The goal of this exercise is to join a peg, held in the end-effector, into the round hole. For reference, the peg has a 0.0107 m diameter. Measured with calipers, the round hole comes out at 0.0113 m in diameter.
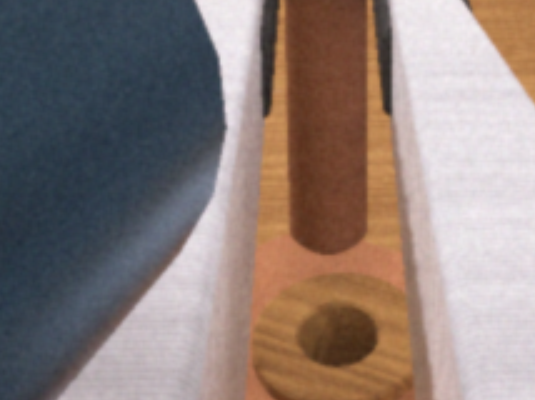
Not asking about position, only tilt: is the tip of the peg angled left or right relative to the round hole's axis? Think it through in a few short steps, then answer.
Tip at [328, 237]
30 mm back along its center line: [326, 38]
If it were straight, that would be at [315, 41]
The difference has a component of 11.0 px right
At about 7.73 px/mm, that's 11.0 / 7.73 = 1.4 mm
Its top leans asin(1.4 / 30) = 3° that way, so its tip points left
Answer: left
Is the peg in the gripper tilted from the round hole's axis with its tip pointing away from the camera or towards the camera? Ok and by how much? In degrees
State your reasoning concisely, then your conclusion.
If it were straight, the peg would be seen about 51° from end-on
It's seen about 53° from end-on
Its top leans 53 - 51 = 2° away from the camera, so its tip points towards the camera
Answer: towards, 2°
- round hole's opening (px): [338, 332]
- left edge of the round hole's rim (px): [298, 335]
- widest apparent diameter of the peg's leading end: 52 px
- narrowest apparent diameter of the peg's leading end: 34 px
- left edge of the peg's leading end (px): [302, 238]
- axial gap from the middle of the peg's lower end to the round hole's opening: 15.5 mm
